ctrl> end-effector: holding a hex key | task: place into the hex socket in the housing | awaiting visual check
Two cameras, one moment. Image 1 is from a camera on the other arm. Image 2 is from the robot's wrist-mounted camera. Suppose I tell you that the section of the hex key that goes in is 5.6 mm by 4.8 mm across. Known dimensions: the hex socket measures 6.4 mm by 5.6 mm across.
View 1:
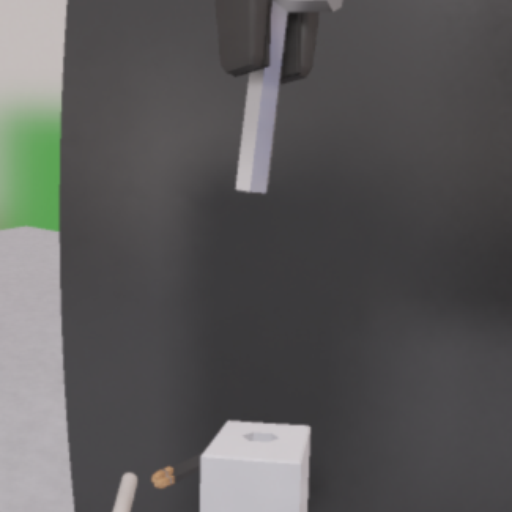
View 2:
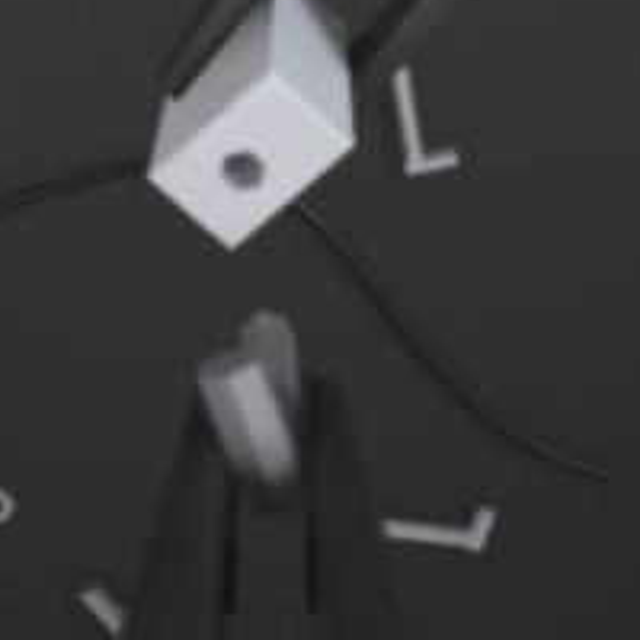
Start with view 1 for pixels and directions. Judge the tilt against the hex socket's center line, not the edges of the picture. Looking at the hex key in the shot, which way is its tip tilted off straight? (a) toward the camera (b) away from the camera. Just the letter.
b
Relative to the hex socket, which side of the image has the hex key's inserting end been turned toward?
Left
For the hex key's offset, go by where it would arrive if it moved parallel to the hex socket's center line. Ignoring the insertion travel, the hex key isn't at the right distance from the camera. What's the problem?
It's too close to the camera.
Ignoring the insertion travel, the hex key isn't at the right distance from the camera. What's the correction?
Move it farther from the camera.
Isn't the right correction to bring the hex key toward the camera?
No
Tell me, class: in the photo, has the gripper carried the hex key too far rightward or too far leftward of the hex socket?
It has carried it too far leftward.
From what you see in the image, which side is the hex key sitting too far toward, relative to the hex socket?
The left
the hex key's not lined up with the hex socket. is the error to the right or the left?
to the left
